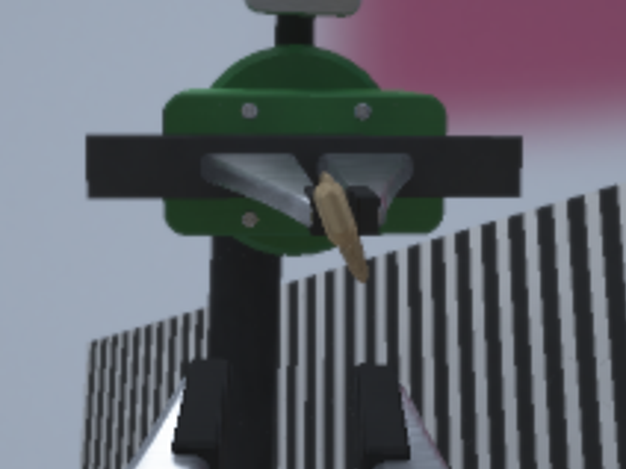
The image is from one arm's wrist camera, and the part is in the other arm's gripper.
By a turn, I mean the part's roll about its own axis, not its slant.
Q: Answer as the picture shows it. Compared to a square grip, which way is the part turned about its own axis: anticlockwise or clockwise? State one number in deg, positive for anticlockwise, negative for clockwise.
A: 19.8
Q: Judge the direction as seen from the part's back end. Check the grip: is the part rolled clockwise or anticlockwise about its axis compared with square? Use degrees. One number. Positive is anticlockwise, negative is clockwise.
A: -19.8
